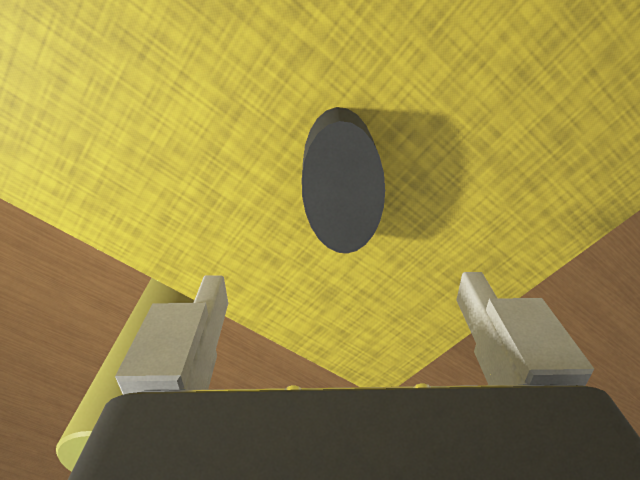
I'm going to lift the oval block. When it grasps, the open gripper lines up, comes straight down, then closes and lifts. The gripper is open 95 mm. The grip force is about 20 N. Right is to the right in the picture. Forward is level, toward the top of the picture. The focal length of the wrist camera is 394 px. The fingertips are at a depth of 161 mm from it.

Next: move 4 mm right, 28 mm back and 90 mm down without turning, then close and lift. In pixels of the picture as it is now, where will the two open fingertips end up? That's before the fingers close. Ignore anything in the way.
[264, 233] and [412, 231]

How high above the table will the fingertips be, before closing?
17 mm

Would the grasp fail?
No.

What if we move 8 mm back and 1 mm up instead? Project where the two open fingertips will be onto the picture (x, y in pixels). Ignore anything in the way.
[228, 306] and [456, 302]

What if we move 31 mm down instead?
[238, 247] and [438, 244]
